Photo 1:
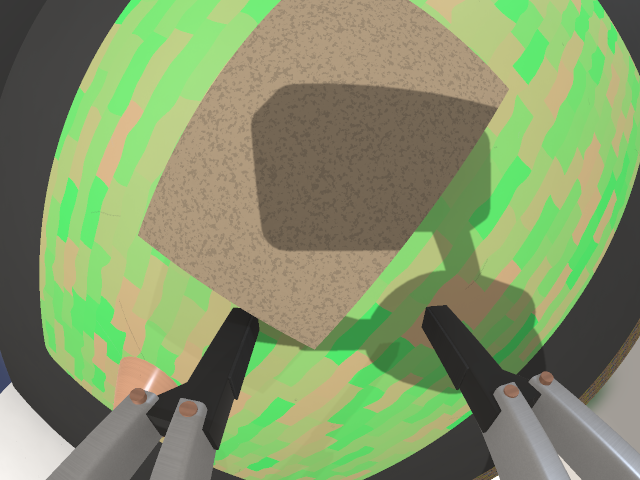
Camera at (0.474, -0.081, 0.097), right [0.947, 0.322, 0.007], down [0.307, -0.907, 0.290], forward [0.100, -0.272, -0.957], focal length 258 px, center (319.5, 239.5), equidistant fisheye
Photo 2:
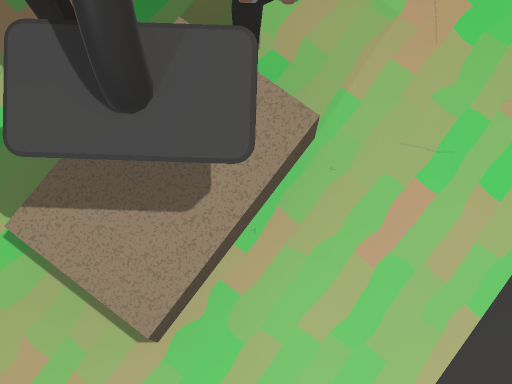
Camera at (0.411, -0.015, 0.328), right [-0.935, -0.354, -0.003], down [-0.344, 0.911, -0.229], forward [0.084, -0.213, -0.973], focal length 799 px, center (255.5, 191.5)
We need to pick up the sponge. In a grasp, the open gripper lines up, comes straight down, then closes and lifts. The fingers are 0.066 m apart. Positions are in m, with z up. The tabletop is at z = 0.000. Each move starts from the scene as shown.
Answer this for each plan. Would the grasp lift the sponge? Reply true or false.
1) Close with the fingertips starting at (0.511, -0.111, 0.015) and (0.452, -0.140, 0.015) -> false
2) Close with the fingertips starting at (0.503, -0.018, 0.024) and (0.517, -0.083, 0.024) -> false
